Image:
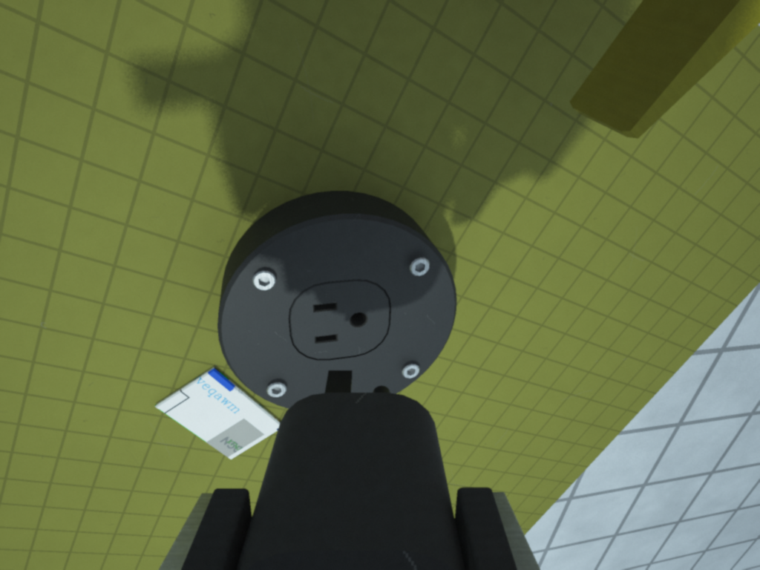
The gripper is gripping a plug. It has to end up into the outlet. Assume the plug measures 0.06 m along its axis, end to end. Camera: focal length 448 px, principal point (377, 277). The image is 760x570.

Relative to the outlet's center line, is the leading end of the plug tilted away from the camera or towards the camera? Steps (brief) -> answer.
If it were straight, the plug would be seen about 46° from end-on
It's seen about 34° from end-on
Its tail end leans 46 - 34 = 12° towards the camera, so its leading end points away from the camera
Final answer: Away
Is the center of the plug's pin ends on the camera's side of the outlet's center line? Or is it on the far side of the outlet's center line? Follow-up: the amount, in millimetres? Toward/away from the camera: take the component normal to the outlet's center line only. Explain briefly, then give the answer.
Leading end at (359, 392), outlet at (341, 321)
Gap along the axis ≈ 31.9 mm
Pushed straight in, it lands at (341, 324)
Its miss has a component of 2.5 px away from the camera
Scale that way ≈ 2.43 px/mm
Offset = 2.5 / 2.43 = 1.0 mm
Final answer: 1.0 mm to the far side
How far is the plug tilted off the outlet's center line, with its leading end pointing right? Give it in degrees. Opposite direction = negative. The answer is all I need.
+10
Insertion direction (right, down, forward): [-0.23, -0.49, 0.84]
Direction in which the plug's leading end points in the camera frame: [-0.01, -0.34, 0.94]
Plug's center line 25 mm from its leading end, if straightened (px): (381, 470)
